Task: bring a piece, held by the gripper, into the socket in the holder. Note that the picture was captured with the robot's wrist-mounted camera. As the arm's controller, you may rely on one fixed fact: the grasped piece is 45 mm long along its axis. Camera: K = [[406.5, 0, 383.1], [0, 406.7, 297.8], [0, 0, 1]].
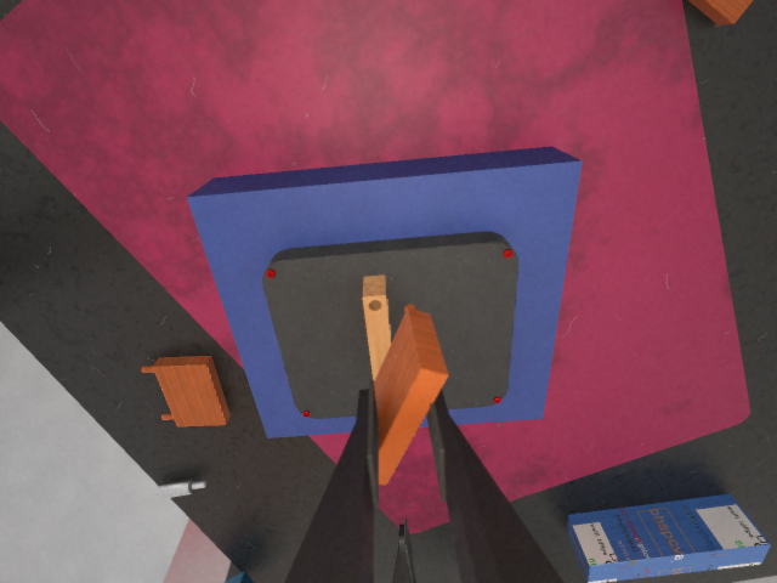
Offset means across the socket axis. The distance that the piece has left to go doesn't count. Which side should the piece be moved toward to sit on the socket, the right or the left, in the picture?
left
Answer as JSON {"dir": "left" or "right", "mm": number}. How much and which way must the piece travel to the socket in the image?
{"dir": "left", "mm": 5}
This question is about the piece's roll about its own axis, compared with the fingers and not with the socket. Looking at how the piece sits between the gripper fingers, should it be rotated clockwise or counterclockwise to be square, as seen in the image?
Counterclockwise
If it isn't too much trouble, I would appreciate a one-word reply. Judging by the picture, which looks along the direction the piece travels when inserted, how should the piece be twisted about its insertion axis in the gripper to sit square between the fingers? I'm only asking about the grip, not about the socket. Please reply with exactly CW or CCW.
CCW
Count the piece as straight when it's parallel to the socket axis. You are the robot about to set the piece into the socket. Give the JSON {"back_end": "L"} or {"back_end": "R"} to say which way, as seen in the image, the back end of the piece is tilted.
{"back_end": "R"}
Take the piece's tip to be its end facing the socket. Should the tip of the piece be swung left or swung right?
It should be swung right.
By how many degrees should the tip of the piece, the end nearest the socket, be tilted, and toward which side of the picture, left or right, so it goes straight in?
3° to the right
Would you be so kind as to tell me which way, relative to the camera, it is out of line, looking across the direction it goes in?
Toward the camera
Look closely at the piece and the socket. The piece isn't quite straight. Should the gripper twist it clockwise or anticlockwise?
anticlockwise
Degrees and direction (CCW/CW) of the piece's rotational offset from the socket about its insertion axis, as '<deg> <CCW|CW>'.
25 CW
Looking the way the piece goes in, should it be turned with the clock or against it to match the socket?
Against it
